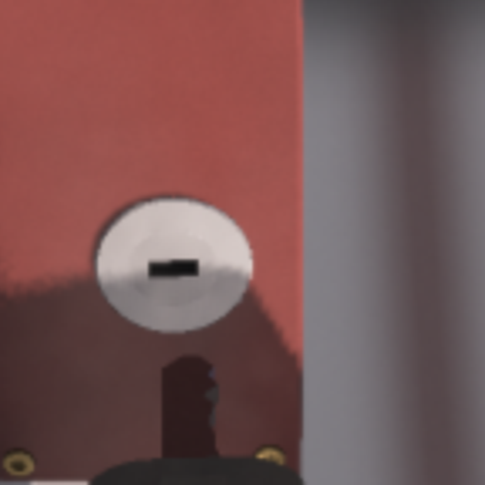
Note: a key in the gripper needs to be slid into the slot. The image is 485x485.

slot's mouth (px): (173, 268)
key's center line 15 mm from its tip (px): (192, 425)
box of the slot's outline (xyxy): [147, 259, 199, 277]
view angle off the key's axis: 32°
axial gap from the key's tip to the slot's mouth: 25.1 mm
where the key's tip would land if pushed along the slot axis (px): (187, 278)
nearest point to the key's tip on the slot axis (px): (174, 352)
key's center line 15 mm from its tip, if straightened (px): (193, 425)
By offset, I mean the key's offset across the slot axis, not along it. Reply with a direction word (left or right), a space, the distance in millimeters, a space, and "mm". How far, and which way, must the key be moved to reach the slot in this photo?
left 2.1 mm
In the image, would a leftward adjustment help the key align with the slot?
Yes
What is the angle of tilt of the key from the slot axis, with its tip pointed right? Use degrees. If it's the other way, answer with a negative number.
0
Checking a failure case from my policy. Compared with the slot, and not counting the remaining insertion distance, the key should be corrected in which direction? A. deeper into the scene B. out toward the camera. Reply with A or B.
B
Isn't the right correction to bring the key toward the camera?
Yes
